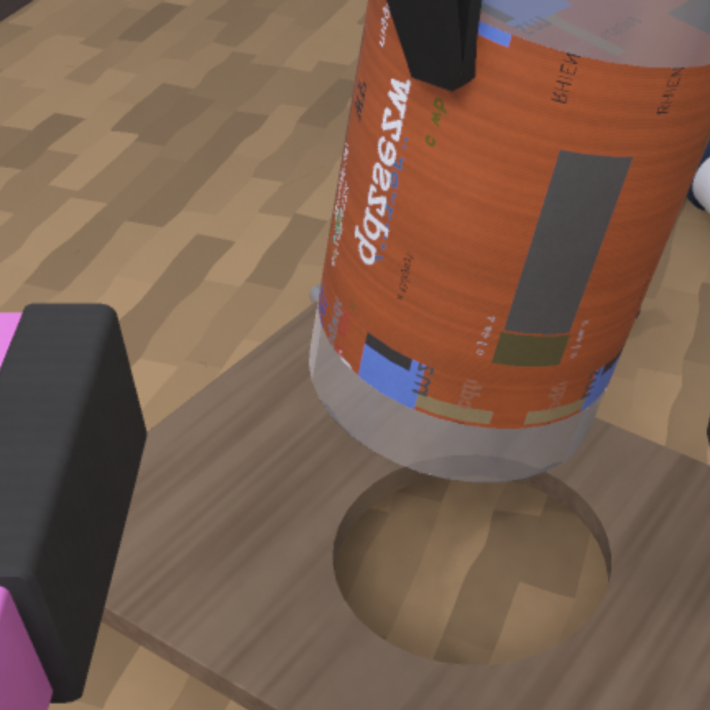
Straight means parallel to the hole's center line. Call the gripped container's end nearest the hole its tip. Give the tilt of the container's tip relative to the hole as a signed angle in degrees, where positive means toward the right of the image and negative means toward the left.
-11.0°

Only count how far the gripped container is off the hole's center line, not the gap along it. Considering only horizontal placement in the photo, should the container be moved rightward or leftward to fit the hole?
It should be moved rightward.

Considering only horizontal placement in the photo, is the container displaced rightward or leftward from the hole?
It's displaced leftward.

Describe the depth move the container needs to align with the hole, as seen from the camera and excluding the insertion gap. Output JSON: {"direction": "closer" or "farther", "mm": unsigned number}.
{"direction": "closer", "mm": 3}

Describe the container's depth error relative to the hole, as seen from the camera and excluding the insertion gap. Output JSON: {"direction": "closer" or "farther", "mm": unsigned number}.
{"direction": "farther", "mm": 3}
